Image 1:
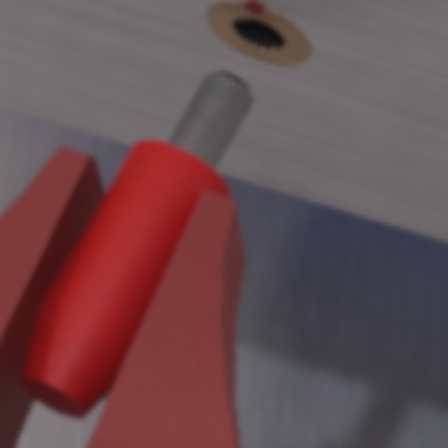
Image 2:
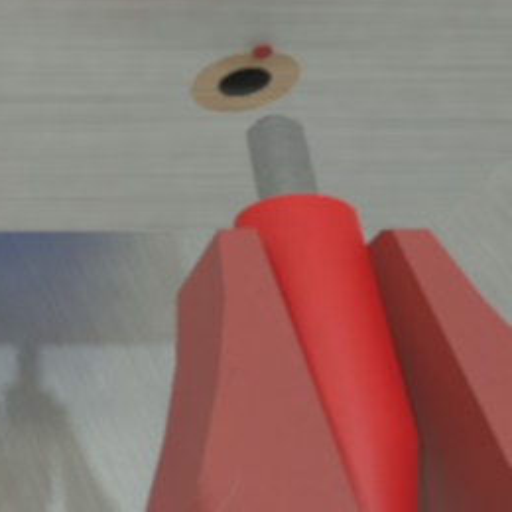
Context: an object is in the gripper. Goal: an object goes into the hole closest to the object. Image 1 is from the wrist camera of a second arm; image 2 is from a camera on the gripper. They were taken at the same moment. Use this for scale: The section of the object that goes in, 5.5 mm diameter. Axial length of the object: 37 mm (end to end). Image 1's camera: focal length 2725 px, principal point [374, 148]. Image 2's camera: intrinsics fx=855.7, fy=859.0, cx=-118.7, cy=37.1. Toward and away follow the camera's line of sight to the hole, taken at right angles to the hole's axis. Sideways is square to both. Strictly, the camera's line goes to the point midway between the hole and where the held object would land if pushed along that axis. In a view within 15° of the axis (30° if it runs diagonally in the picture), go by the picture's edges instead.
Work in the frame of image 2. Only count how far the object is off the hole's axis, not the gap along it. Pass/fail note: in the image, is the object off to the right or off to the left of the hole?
Off to the right
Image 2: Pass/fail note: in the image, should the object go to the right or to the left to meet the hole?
To the left
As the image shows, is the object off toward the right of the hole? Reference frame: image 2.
Yes
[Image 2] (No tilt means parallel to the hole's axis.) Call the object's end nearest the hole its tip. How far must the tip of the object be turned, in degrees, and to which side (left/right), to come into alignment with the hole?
5 degrees, left
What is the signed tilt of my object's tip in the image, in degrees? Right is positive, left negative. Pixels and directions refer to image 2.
5°
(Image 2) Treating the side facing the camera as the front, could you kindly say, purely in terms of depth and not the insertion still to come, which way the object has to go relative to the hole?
Toward the back
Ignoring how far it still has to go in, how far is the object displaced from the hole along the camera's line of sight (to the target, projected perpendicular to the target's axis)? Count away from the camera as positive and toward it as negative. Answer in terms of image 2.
-2 mm
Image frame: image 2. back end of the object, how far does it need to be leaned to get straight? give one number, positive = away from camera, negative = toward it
+3°
